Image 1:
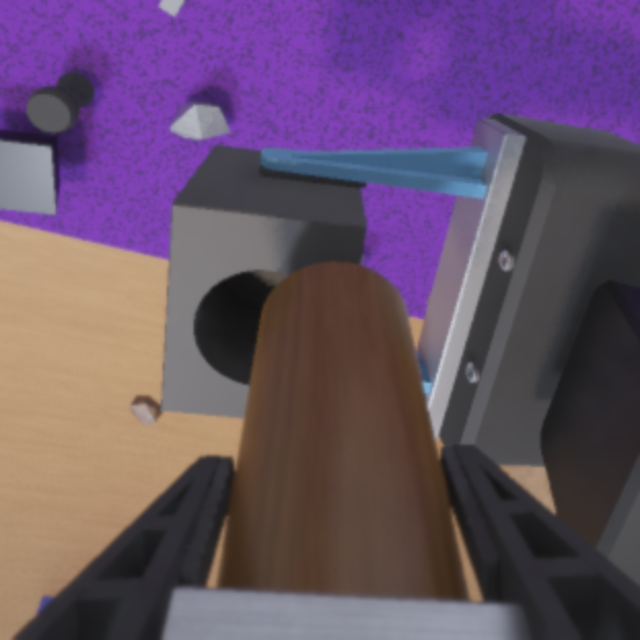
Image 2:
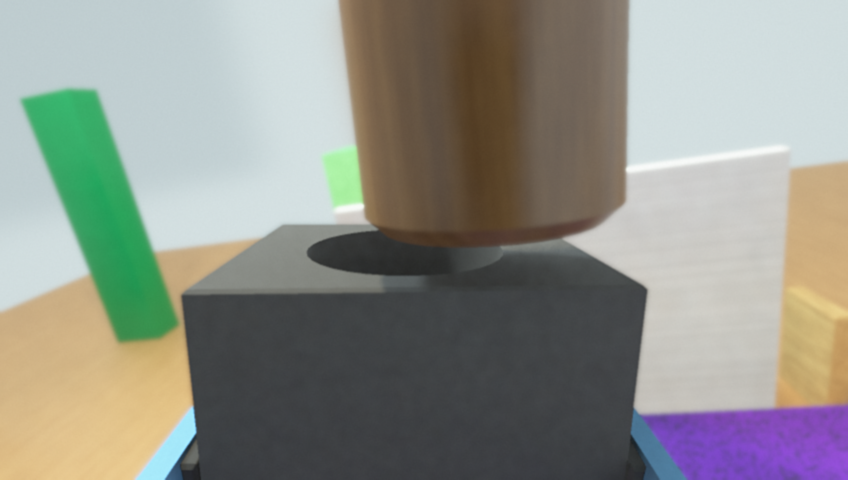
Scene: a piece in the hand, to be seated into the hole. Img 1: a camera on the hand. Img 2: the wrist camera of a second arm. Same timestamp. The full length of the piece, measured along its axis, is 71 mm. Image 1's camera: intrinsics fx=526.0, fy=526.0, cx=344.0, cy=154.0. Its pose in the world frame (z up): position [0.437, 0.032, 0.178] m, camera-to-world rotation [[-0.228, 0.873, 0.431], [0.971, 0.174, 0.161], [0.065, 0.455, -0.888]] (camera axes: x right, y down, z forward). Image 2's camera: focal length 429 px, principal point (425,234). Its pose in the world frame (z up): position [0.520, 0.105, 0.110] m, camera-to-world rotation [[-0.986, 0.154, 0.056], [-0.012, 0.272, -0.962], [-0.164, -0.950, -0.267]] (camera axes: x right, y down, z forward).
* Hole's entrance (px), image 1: (261,330)
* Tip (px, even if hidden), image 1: (334,317)
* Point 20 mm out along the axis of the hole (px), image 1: (249,395)
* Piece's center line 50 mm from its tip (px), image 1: (341,595)
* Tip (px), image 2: (489,219)
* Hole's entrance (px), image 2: (405,247)
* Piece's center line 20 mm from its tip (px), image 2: (480,42)
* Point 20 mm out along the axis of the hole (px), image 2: (405,116)
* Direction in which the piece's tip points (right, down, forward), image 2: [0.09, 0.97, 0.22]
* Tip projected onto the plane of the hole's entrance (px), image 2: (487,275)
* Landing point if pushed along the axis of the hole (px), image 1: (334,298)
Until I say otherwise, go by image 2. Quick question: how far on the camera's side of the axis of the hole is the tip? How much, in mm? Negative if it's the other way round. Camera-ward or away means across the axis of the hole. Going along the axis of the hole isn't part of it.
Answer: +13.9
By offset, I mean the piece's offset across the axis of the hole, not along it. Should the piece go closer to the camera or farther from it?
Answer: Farther
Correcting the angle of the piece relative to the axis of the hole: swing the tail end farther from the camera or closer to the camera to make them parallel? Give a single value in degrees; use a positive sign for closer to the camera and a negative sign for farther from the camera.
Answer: -1.3
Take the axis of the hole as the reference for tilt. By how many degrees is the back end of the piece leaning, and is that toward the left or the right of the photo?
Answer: 5.6°, toward the left.
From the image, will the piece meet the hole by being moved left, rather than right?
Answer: Yes
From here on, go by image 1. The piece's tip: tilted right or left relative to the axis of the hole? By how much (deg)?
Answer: Left, 0.5 degrees
